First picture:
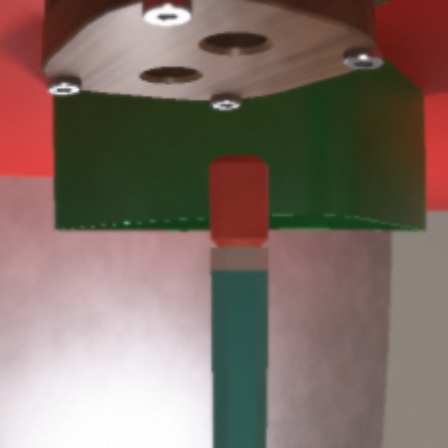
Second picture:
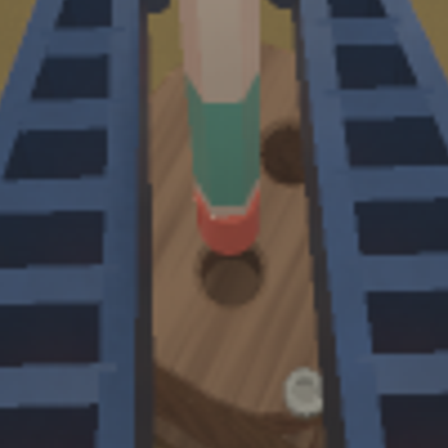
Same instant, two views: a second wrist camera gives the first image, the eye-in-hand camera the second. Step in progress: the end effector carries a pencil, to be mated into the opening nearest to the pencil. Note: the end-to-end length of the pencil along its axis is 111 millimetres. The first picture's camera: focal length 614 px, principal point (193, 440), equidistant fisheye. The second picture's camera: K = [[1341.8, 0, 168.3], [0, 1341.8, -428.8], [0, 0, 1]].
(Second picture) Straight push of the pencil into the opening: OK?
Yes. It's lined up and straight, so push it straight in.
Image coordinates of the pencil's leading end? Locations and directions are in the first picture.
(238, 158)
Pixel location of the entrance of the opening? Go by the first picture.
(235, 44)
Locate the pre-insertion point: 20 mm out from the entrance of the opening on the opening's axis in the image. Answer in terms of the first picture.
(238, 198)
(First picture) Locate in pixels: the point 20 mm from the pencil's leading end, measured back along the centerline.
(239, 319)
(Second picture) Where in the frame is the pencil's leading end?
(229, 225)
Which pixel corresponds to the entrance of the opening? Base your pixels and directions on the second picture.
(231, 271)
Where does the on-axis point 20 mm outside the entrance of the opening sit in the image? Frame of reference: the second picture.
(228, 208)
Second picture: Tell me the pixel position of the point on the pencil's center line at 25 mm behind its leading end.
(224, 132)
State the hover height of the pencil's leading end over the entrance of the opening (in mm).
14.9 mm
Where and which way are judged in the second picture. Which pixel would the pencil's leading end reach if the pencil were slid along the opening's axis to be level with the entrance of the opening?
(231, 271)
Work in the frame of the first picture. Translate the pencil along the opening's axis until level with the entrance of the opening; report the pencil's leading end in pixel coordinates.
(235, 44)
